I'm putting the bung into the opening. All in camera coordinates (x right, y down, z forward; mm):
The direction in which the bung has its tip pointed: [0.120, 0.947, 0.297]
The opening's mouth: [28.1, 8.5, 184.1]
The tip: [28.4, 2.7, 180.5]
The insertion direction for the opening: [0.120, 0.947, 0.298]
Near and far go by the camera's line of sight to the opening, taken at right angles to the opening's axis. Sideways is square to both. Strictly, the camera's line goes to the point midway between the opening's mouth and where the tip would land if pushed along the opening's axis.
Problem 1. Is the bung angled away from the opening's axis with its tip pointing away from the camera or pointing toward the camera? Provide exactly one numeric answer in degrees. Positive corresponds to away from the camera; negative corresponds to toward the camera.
0

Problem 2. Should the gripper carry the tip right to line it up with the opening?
No

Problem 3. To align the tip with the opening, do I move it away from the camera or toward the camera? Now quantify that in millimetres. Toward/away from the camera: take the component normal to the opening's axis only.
1.5 mm away
